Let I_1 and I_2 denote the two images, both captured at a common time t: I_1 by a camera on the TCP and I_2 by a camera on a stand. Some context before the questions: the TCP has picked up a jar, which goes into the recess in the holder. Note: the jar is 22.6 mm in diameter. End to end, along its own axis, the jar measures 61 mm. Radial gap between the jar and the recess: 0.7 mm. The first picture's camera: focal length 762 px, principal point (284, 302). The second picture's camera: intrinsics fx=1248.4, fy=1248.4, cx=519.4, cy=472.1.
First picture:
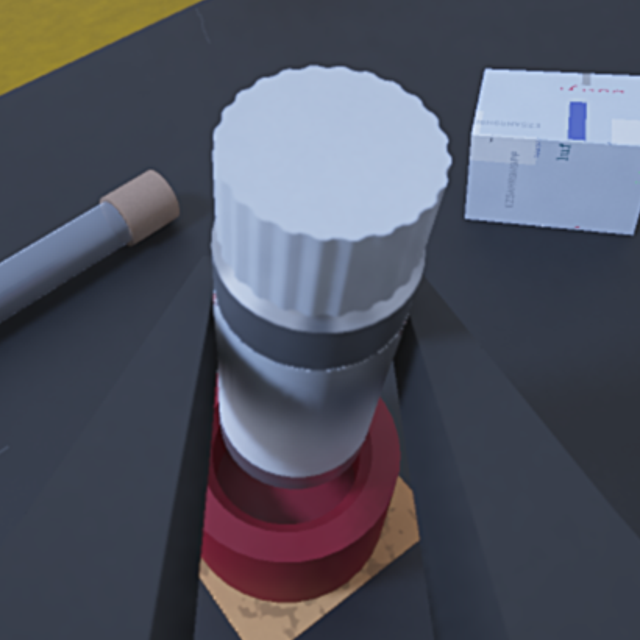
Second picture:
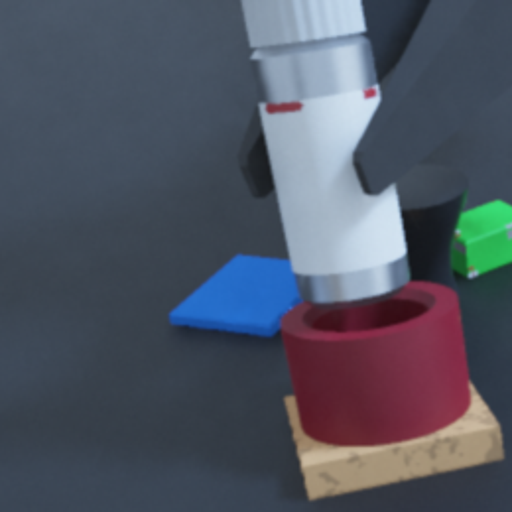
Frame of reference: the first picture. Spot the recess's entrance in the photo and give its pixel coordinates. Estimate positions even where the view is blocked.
(286, 447)
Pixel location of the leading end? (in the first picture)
(293, 424)
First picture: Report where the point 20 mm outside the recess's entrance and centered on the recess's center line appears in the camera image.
(286, 385)
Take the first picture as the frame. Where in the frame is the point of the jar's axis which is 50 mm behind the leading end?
(321, 225)
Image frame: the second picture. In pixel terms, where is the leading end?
(356, 296)
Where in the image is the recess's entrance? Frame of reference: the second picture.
(369, 309)
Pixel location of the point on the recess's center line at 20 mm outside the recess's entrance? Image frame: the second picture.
(352, 212)
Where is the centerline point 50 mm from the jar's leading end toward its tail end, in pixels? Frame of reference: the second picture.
(307, 35)
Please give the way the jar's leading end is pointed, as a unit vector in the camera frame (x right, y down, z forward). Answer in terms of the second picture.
[0.13, 0.92, 0.37]
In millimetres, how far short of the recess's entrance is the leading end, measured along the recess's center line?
3.5 mm
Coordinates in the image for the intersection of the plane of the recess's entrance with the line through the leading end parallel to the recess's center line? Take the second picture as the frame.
(359, 312)
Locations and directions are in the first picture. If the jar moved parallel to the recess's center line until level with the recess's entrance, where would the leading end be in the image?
(292, 433)
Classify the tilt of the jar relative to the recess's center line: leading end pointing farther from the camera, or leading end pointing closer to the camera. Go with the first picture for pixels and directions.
farther
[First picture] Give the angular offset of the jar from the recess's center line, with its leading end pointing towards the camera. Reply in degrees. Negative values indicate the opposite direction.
-3
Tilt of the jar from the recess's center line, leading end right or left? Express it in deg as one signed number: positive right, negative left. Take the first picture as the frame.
-3
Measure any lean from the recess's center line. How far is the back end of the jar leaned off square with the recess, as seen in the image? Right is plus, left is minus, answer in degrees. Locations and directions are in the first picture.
3°
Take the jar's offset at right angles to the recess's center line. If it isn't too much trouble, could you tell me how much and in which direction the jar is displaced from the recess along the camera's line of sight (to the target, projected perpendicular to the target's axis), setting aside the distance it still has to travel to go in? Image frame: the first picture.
2.4 mm away from the camera
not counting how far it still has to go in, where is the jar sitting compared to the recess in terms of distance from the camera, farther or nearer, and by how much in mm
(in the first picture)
farther, 2.4 mm
